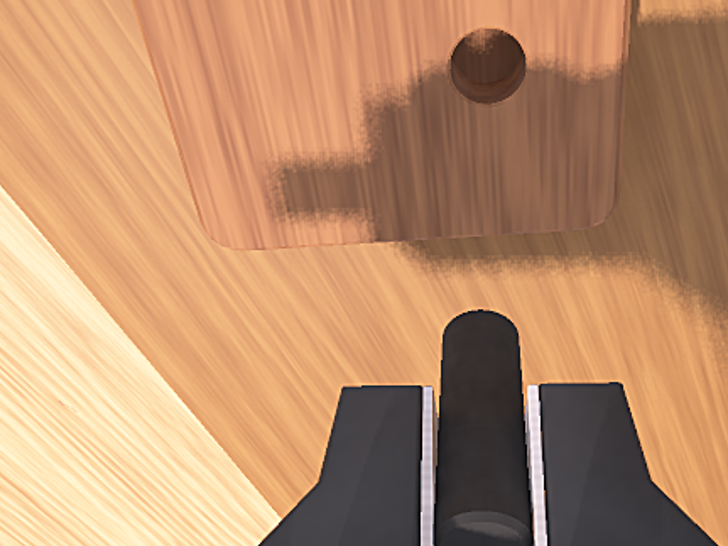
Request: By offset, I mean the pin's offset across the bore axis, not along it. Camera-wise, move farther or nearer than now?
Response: Nearer
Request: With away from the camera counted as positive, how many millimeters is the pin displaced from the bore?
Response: 26 mm
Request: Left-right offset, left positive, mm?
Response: 3 mm
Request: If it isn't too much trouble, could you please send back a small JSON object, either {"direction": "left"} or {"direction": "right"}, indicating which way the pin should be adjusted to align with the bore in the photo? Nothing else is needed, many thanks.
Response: {"direction": "right"}
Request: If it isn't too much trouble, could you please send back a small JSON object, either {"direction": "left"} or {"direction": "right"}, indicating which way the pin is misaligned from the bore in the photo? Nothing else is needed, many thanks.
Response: {"direction": "left"}
